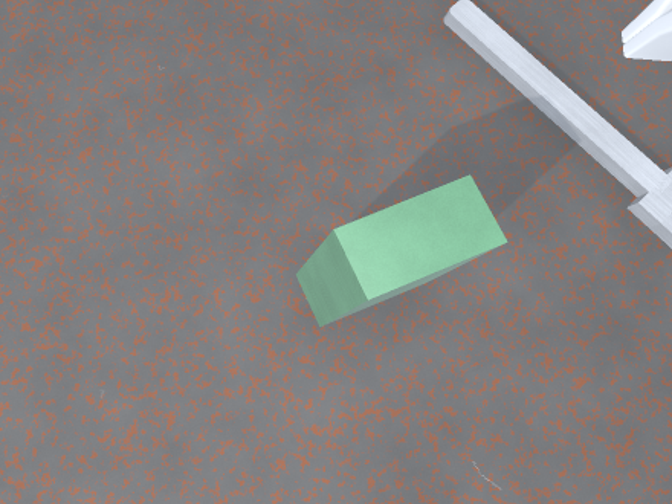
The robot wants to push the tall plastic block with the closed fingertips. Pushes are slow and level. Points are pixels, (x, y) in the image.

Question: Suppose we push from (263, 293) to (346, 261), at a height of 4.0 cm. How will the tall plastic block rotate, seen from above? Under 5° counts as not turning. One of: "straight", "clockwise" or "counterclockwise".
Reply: clockwise
